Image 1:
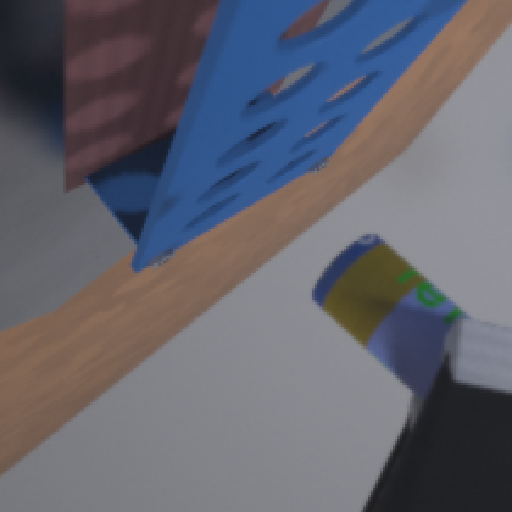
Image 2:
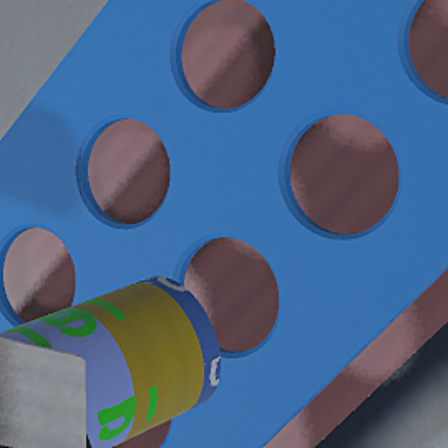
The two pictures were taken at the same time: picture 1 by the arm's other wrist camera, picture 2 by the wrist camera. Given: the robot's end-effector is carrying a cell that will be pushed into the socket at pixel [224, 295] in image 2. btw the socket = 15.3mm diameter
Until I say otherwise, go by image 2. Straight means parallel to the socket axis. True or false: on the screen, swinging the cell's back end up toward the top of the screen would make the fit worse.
False

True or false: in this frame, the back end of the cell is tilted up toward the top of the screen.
False

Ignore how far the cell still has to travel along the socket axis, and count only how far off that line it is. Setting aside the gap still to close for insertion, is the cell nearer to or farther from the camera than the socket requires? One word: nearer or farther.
nearer

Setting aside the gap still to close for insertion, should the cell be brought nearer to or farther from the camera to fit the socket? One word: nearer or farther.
farther

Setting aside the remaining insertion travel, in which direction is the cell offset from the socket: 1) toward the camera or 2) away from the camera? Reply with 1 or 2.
1

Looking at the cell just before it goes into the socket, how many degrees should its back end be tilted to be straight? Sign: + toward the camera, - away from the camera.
+19°

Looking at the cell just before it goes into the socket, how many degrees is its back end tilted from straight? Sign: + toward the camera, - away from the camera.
-19°

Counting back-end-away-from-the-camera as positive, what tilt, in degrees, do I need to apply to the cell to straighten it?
-19 degrees

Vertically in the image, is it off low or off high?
Low

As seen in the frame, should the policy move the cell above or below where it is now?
Above
